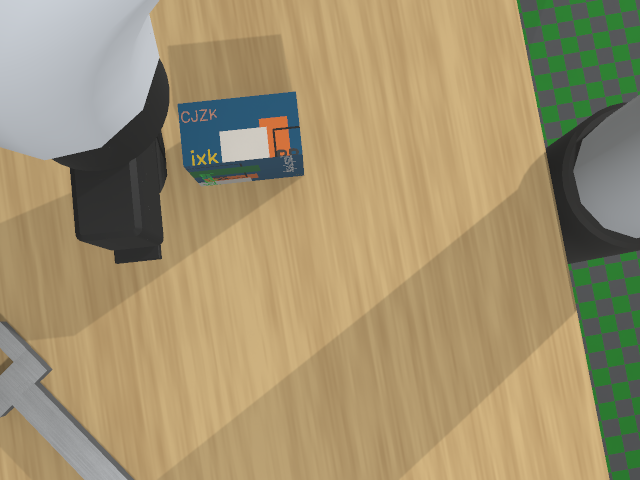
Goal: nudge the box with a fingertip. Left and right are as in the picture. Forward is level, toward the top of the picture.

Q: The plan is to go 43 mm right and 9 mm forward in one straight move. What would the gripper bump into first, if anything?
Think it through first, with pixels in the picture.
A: Path of the gripper's tip: [160, 161] to [230, 146]
Height above the table: 8 mm to 8 mm
After 13 mm, a finger hits the box at [181, 137].
Answer: The box
